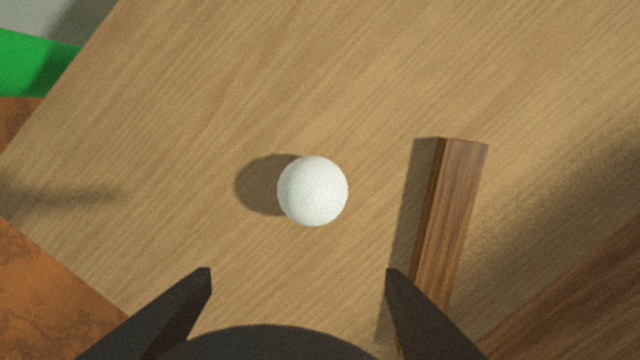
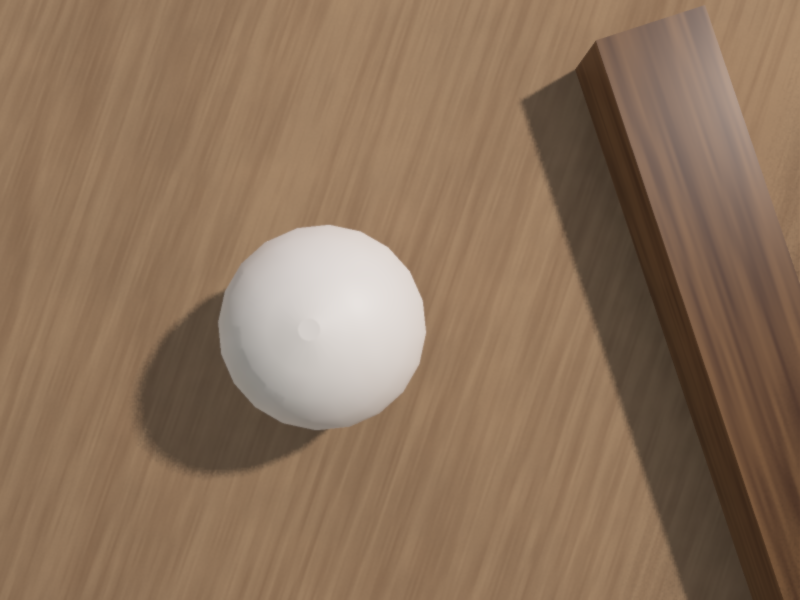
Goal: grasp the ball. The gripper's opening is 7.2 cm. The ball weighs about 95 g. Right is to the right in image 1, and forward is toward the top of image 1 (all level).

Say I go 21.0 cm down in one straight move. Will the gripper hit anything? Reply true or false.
true
